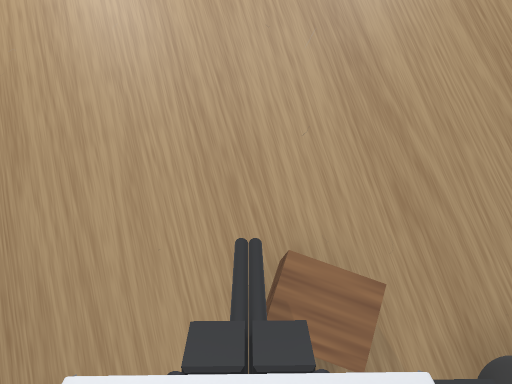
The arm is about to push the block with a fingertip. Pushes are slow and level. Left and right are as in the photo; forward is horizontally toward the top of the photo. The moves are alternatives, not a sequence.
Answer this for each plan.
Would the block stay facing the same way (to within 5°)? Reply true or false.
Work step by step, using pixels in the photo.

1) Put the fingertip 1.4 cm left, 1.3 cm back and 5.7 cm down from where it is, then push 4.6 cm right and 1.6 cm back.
Center of mass: [314, 308]
Path: [223, 287] to [304, 316]
Looking along the push, its line passes 0.5 cm right of the center of mass.
Pushing on the right turns it counterclockwise.
Answer: false

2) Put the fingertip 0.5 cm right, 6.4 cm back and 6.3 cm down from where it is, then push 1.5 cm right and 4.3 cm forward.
Center of mass: [314, 308]
Path: [255, 381] to [281, 300]
Looking along the push, its line passes 1.6 cm left of the center of mass.
Pushing on the left turns it clockwise.
Answer: false

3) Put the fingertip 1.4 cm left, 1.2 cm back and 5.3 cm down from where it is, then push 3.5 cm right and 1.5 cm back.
Center of mass: [314, 308]
Path: [223, 283] to [285, 311]
Looking along the push, its line passes 0.7 cm right of the center of mass.
Pushing on the right turns it counterclockwise.
Answer: false

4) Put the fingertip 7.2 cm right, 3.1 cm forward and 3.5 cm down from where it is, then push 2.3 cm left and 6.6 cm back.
Center of mass: [314, 308]
Path: [379, 203] to [344, 330]
Looking along the push, its line passes 1.7 cm left of the center of mass.
Pushing on the left turns it clockwise.
Answer: false
